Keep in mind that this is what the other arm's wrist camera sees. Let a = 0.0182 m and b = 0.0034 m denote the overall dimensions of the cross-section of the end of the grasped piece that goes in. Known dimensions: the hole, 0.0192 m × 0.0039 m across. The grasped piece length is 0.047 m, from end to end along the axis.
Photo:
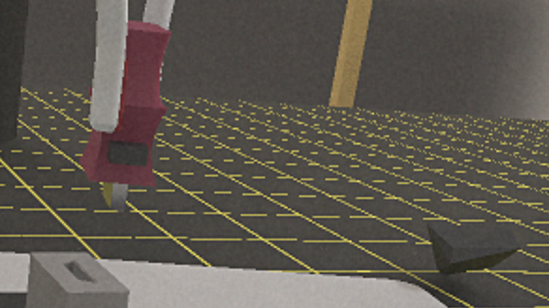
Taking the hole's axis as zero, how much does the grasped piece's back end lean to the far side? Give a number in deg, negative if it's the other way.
-2
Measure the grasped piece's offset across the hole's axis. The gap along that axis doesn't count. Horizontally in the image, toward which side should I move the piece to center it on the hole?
The left.
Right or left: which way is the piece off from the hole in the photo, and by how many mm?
Right, 7.1 mm
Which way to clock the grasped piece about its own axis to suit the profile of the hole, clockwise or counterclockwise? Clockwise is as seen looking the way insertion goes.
counterclockwise
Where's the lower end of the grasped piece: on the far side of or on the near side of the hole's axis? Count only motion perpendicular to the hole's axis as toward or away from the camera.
far side
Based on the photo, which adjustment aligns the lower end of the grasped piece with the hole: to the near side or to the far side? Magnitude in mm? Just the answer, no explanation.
11.0 mm to the near side
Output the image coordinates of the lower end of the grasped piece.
(112, 202)
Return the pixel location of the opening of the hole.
(78, 271)
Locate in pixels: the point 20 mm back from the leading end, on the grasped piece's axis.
(122, 130)
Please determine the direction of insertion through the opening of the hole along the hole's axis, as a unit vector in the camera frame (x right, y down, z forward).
[-0.10, 0.95, 0.30]
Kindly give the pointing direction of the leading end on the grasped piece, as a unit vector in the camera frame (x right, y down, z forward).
[-0.12, 0.94, 0.33]
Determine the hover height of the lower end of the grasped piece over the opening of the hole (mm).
17.0
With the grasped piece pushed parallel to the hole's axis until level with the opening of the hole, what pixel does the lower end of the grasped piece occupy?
(105, 262)
